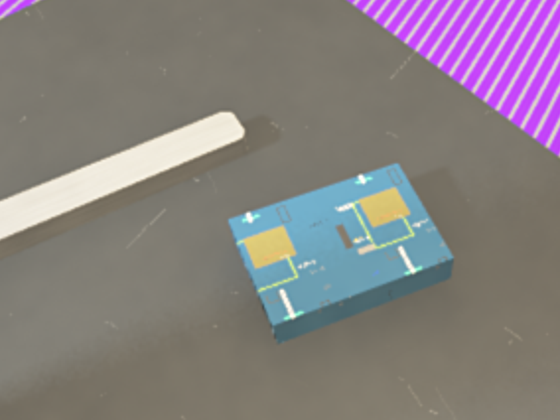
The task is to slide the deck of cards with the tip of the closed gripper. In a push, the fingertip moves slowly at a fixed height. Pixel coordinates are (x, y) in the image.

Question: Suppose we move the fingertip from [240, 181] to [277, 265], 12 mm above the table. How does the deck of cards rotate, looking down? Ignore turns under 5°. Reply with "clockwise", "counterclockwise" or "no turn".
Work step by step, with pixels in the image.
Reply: In the image, it goes mostly down.
The center of mass is at [340, 249].
The push's line passes left of the center of mass.
Pushing down, left of the center of mass, turns it counterclockwise.
Answer: counterclockwise
